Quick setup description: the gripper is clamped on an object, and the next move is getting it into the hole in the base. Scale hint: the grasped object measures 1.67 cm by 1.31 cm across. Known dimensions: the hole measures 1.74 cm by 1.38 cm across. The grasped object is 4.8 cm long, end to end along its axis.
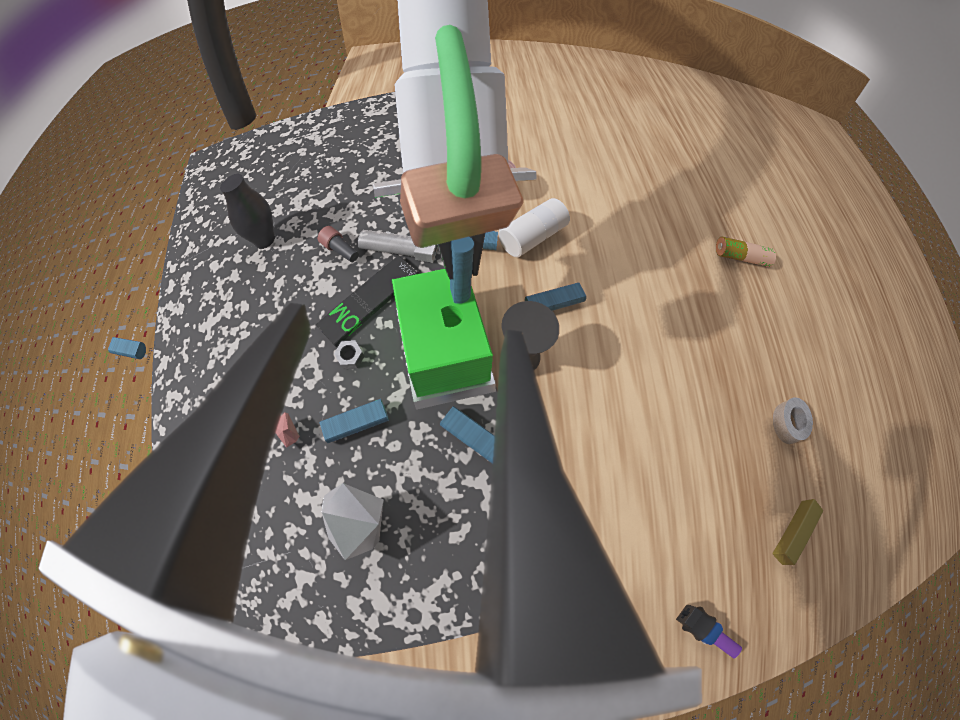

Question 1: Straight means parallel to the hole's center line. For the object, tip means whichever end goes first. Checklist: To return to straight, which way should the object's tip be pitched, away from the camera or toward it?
The tip should be pitched 4° away from the camera.

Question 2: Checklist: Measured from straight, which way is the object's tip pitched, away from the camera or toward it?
The tip is pitched 4° toward the camera.

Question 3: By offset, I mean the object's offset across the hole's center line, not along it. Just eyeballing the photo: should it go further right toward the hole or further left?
It should go further left.

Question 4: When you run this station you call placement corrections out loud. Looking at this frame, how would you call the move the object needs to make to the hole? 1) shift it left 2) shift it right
1

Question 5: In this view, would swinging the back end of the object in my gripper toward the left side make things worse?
No

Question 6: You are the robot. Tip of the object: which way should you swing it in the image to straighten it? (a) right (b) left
a

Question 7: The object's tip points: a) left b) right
a

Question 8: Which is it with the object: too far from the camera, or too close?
Too far from the camera, 17.1 mm.

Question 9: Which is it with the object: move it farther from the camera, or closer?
Move it closer to the camera, 17.1 mm.
